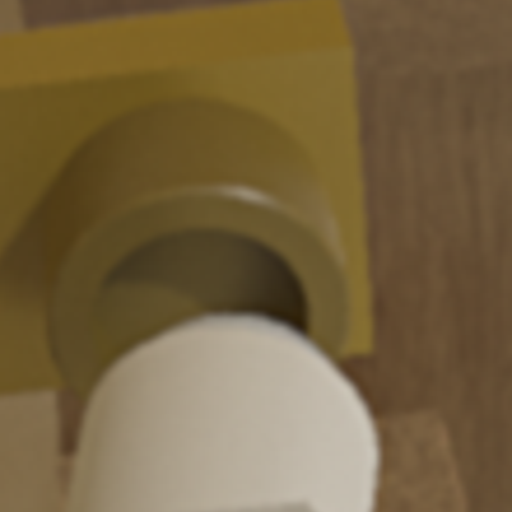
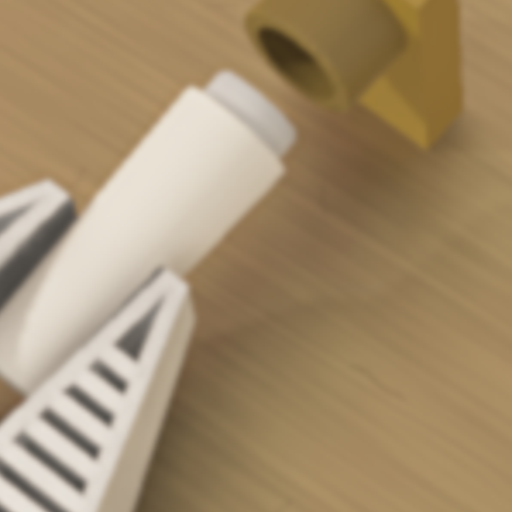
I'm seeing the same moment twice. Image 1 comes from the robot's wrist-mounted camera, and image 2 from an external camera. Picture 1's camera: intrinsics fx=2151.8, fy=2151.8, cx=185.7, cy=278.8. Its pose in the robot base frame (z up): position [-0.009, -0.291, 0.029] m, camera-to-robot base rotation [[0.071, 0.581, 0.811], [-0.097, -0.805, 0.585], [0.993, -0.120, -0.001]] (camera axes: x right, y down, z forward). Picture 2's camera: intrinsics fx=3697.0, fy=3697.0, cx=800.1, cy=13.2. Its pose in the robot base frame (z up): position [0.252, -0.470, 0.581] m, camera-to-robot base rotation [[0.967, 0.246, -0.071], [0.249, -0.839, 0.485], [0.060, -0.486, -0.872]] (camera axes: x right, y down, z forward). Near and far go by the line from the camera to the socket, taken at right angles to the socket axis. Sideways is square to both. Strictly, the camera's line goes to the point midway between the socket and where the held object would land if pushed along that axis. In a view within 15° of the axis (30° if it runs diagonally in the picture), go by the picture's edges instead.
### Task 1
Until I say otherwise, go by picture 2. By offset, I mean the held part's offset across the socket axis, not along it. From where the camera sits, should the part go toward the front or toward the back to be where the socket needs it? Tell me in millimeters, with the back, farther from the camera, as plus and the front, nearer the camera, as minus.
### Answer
+2.1 mm
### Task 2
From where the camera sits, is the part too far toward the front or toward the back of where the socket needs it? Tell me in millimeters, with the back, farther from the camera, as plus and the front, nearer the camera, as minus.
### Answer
-2.1 mm
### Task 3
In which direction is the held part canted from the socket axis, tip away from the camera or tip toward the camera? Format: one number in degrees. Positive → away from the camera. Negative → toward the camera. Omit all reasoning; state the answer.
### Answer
-10
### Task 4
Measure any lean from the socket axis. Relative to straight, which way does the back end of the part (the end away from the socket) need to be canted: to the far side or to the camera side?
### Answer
Camera side
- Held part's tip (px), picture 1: [235, 407]
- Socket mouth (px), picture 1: [200, 323]
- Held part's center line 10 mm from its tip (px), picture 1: [222, 487]
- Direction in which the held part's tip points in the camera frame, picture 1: [0.11, -0.50, 0.86]
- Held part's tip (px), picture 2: [260, 103]
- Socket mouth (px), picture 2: [296, 63]
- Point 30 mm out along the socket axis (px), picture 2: [176, 188]
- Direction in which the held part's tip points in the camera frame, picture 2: [0.63, -0.73, 0.25]
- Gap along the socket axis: 10.2 mm
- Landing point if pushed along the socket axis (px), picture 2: [300, 61]
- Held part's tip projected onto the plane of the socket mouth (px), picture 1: [225, 332]
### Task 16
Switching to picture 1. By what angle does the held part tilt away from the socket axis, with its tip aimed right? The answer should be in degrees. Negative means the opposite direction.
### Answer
10
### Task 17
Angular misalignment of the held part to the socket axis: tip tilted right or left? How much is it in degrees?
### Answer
Right, 10°
